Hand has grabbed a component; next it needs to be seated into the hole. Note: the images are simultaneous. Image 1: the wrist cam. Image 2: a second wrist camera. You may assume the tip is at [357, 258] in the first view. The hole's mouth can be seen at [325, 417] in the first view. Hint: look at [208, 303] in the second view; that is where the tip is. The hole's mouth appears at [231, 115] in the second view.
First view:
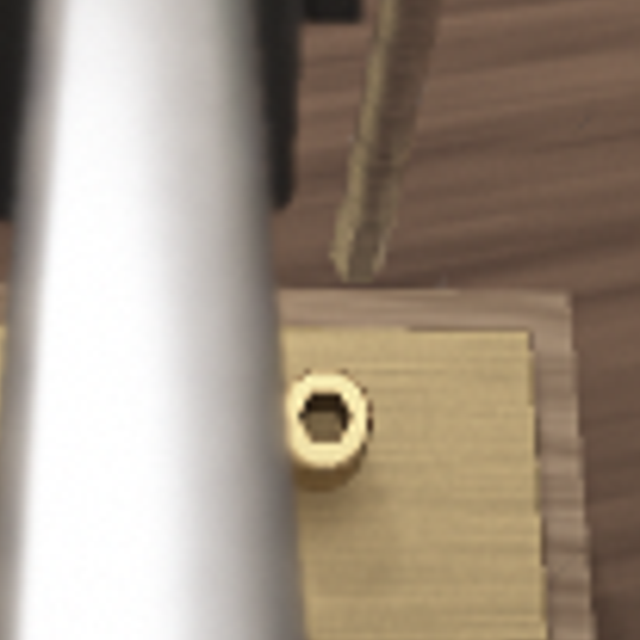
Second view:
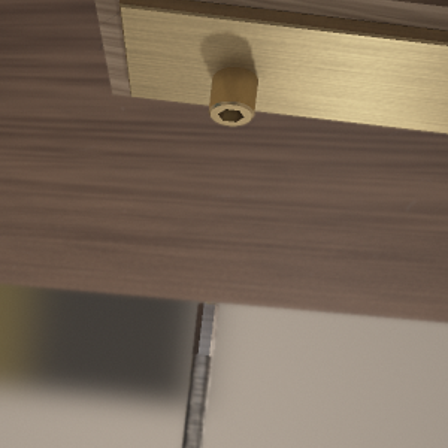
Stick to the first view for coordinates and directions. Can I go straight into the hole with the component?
Yes. It's lined up and straight, so push it straight in.
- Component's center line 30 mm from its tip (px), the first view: [394, 81]
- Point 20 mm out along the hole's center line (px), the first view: [342, 331]
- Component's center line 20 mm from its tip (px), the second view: [196, 406]
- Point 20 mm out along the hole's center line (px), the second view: [218, 226]
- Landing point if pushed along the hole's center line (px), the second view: [230, 116]
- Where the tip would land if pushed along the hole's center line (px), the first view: [325, 416]
